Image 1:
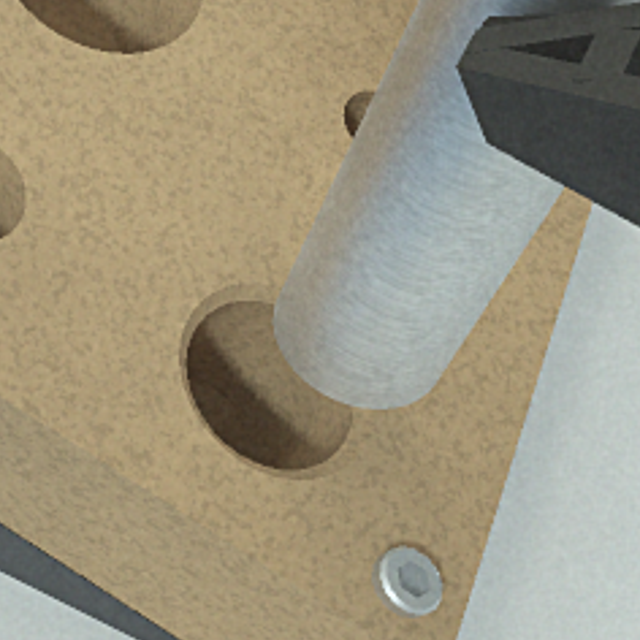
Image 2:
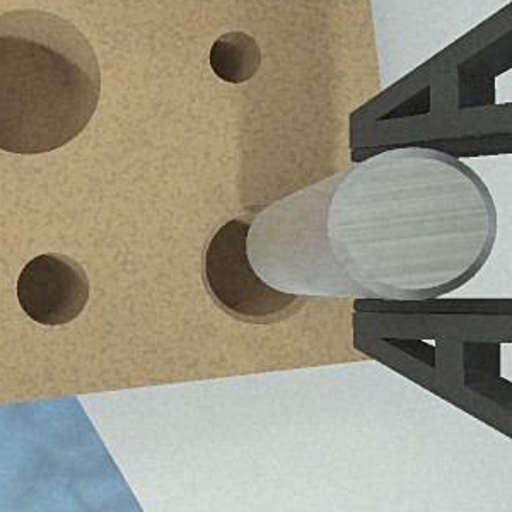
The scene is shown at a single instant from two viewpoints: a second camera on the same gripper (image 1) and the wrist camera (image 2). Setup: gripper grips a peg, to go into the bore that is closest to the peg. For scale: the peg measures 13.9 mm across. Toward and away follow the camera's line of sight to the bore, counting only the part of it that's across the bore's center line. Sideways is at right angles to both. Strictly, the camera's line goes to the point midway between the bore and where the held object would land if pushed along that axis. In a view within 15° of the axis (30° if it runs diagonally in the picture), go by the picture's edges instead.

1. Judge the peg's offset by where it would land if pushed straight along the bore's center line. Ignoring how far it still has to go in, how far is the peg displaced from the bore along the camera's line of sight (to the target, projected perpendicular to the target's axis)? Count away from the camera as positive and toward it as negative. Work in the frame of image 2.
+2.2 mm
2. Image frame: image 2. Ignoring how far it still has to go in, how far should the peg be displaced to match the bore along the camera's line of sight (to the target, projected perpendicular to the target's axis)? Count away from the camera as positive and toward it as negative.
-2.2 mm
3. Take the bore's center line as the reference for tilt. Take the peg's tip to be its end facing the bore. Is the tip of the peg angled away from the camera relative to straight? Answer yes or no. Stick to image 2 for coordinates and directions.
yes
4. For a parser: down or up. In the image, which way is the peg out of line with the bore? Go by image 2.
up
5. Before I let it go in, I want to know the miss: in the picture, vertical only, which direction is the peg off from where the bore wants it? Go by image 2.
Up
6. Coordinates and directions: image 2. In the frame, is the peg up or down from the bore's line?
It's up from the line in the frame.
